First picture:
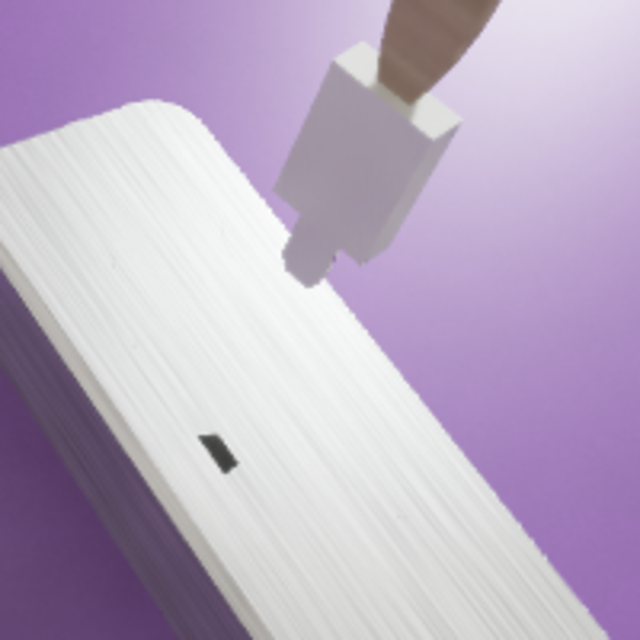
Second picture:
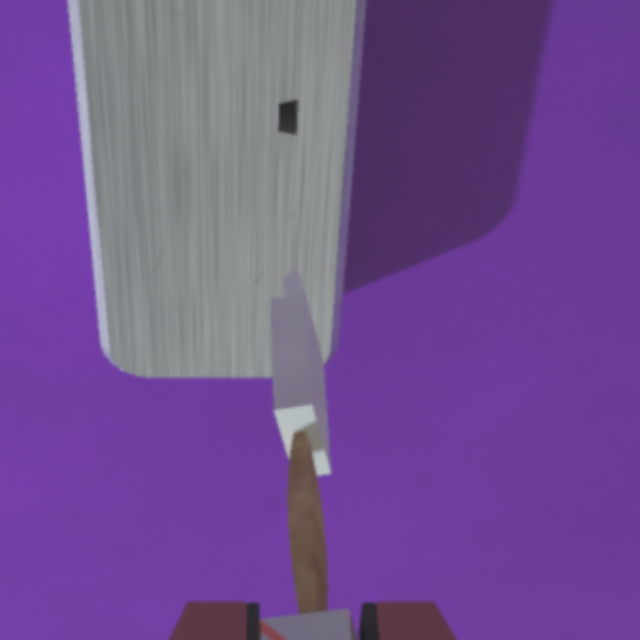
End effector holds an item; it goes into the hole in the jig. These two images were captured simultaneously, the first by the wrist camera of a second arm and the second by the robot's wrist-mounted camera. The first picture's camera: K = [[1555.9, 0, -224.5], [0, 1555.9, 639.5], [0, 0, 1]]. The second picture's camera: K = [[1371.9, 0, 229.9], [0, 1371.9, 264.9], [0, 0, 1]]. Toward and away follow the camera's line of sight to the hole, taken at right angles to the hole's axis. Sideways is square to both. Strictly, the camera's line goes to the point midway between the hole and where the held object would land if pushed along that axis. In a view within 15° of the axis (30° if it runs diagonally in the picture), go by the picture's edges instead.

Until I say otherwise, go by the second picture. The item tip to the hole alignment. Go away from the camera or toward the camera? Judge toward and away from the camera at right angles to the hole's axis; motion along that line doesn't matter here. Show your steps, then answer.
The second picture: leading end at x=295, y=279, hole at x=288, y=117
The first picture: leading end at x=299, y=277, hole at x=219, y=452
Let g be the gap along the axis, d the offset away from the second picture's camera, and s the offset to the right in the second picture
s ≈ -0.1 mm
In the second picture it looks 16.6 mm out along the axis: 0.61 g + 0.79 d = 16.6
In the first picture it looks -1.0 mm across the axis (right is positive): -0.86 d - 0.51 s = -1.0
Solving: g = 25.6 mm, d = 1.2 mm
Answer: toward

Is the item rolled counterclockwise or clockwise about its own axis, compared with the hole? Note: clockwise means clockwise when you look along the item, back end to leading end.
counterclockwise
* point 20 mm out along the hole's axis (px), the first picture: x=285, y=328
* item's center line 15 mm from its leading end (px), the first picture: x=364, y=152
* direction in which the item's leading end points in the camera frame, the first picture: [-0.05, 0.45, 0.89]
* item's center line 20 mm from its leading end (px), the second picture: x=302, y=429
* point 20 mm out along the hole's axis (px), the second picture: x=293, y=233
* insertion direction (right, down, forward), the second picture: [0.00, -0.69, 0.72]
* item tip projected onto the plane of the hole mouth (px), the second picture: x=287, y=126
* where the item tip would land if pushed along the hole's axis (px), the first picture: x=213, y=442

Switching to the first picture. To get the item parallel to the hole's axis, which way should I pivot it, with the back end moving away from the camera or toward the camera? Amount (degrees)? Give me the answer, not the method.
0°
